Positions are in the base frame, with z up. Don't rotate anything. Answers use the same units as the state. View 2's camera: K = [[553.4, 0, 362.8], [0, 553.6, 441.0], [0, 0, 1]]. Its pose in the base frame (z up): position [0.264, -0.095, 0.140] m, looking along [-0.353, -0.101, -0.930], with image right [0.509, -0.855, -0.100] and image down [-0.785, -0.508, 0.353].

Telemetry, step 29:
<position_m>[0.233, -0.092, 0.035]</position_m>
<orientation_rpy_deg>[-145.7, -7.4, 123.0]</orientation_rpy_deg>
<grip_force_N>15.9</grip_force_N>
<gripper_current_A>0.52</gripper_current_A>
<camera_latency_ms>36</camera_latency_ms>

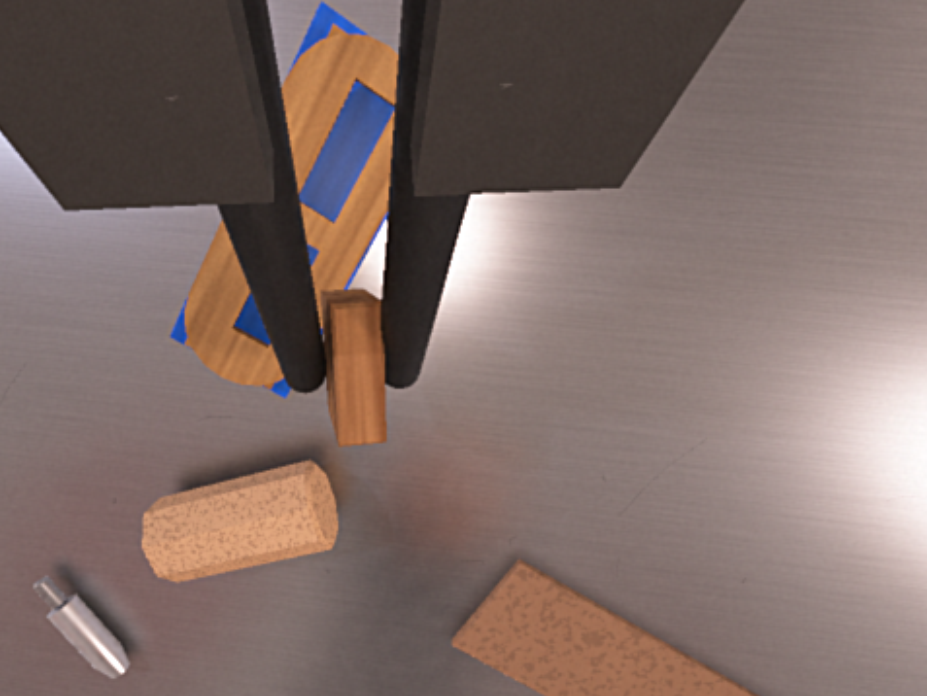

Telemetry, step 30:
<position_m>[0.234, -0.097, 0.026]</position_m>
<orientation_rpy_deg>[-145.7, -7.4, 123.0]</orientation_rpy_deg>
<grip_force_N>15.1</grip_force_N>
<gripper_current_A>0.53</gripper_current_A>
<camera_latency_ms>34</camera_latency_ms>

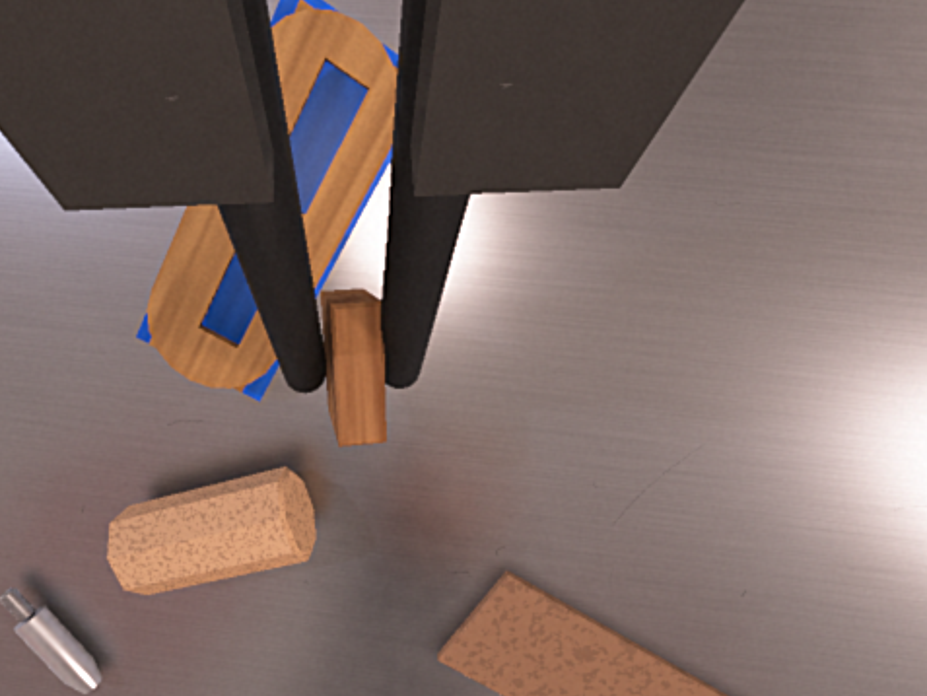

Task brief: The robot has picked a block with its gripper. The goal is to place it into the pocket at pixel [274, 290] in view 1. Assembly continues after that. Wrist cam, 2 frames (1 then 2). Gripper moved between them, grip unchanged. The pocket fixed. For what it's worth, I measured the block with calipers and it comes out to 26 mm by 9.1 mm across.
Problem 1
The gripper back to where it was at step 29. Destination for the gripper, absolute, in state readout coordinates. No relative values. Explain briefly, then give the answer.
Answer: Now at [0.234, -0.097, 0.026]
Move by [-0.001, 0.005, 0.009]
x: 0.234 - 0.001 = 0.233
y: -0.097 + 0.005 = -0.092
z: 0.026 + 0.009 = 0.035
So: [0.233, -0.092, 0.035]
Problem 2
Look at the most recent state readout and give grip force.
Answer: 15.1 N
